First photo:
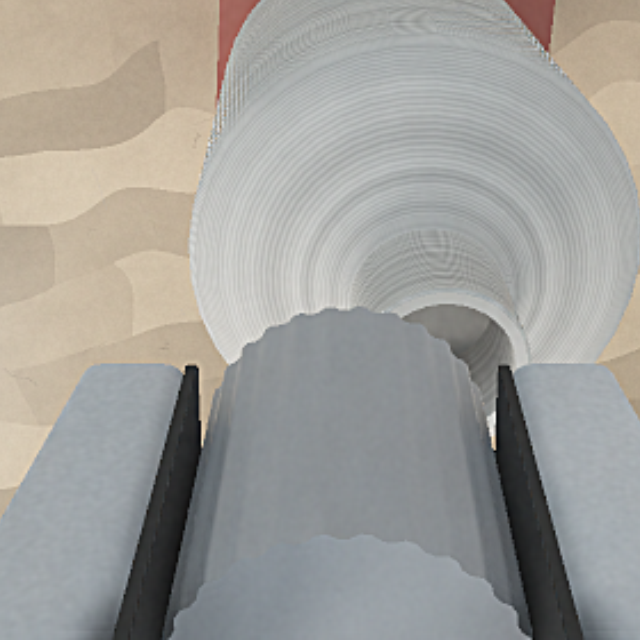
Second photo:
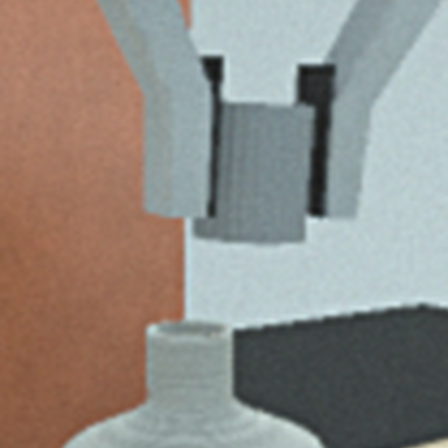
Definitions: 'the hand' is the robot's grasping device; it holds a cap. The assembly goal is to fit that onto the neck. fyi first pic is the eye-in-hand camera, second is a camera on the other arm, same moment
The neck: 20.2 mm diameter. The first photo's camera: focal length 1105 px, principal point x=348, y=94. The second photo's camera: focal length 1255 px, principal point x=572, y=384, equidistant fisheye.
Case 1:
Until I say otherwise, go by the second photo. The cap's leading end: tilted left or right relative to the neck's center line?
left
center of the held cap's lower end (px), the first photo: x=347, y=431
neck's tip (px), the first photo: x=444, y=369
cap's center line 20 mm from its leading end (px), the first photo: x=347, y=583
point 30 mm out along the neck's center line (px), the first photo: x=486, y=550
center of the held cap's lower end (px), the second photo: x=248, y=237
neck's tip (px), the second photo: x=189, y=328
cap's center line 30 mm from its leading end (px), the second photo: x=256, y=106
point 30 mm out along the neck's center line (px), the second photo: x=190, y=198
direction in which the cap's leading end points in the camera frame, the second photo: [-0.09, 0.97, 0.21]
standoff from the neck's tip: 21.2 mm
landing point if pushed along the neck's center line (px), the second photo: x=247, y=329
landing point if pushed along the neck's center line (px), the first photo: x=339, y=320
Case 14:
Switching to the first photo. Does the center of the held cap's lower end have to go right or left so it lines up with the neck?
right
